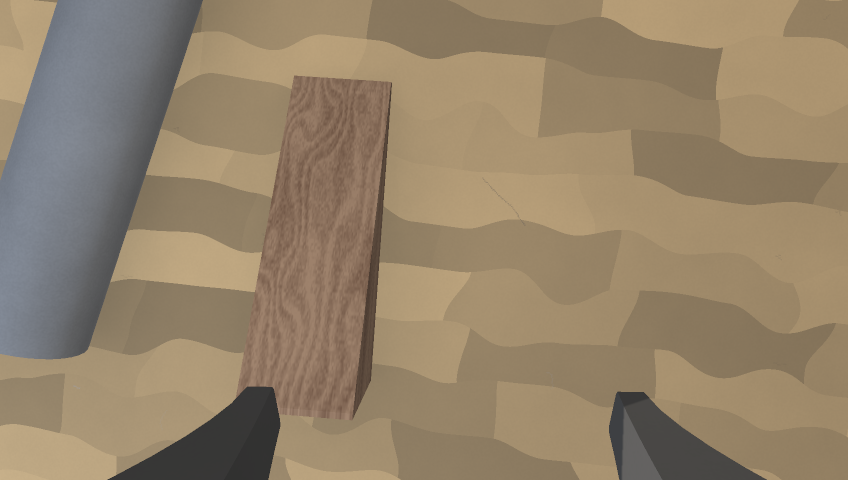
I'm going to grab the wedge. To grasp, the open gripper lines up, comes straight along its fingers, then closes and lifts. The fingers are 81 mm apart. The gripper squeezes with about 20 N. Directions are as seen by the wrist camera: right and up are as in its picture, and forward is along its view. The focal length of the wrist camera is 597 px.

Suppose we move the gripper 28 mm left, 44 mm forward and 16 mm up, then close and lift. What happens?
It's held firmly, and lifts cleanly.

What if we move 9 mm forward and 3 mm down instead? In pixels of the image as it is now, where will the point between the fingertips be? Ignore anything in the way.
(442, 407)
